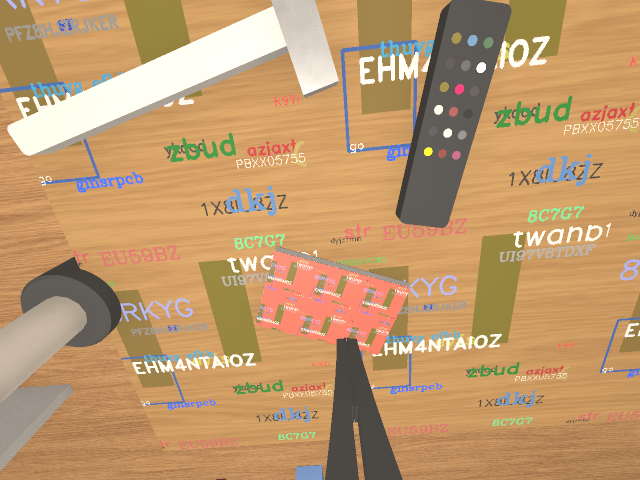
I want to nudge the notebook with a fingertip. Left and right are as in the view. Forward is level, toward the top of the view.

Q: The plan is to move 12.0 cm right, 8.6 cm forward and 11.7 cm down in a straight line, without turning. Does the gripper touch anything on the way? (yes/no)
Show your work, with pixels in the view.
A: Path of the gripper's tip: (346, 344) to (501, 139)
Height above the table: 16.1 cm to 4.4 cm
Nothing is in the way.
Answer: no
